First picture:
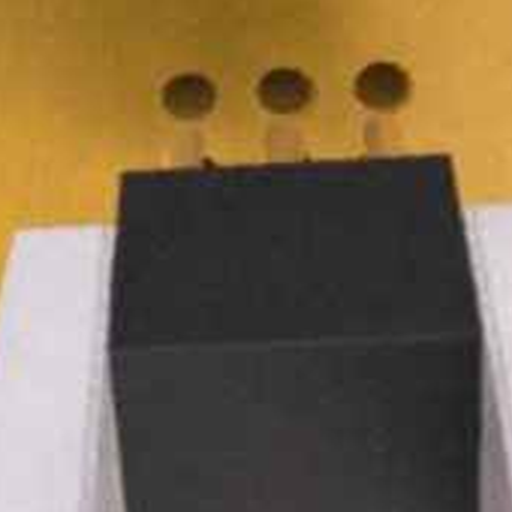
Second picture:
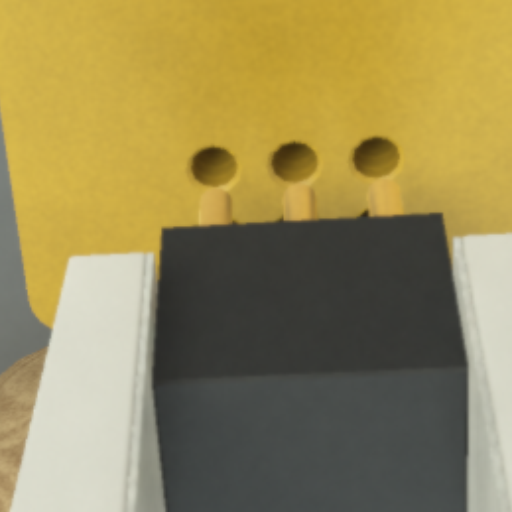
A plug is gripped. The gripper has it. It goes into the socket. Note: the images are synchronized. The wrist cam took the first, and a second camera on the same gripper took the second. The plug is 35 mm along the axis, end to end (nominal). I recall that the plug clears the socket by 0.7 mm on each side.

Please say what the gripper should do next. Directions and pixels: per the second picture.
It's lined up and straight, so guide it straight in.
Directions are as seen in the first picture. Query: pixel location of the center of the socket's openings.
(286, 135)
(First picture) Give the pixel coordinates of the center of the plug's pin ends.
(284, 179)
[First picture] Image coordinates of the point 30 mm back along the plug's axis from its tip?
(295, 401)
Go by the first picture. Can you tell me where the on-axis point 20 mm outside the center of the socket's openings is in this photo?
(293, 267)
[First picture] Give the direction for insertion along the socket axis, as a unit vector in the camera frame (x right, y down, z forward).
[0.07, -0.56, 0.82]
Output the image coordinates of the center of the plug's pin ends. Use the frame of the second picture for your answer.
(301, 233)
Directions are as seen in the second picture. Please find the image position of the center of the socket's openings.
(296, 199)
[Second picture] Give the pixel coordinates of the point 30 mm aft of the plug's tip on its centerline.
(311, 424)
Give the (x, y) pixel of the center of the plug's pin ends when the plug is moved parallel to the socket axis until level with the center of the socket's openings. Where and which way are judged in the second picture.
(299, 197)
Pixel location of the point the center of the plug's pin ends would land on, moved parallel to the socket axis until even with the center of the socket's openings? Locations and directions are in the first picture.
(282, 138)
